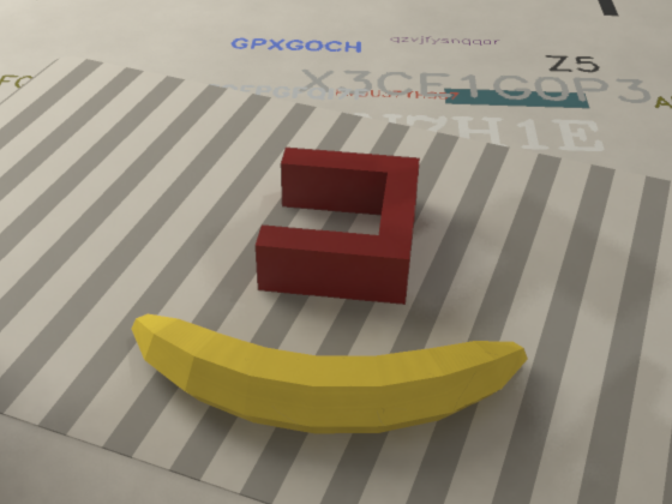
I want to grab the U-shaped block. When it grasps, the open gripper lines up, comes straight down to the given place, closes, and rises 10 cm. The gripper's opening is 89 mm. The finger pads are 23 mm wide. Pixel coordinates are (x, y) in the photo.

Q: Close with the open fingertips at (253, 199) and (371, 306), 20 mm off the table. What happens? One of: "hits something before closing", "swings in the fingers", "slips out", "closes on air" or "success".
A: success
